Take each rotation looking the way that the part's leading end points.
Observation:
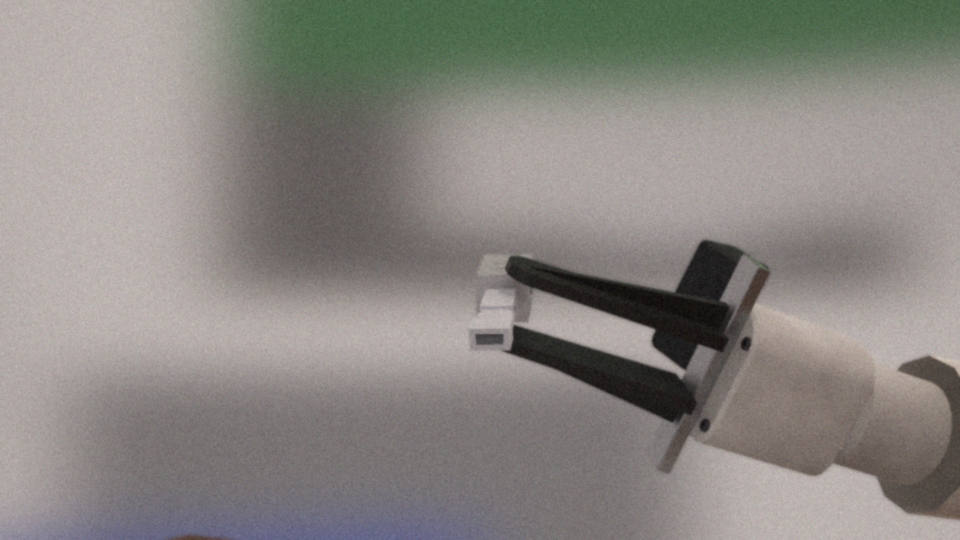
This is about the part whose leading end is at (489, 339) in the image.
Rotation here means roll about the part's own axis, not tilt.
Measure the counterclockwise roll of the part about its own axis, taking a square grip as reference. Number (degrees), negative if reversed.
-24
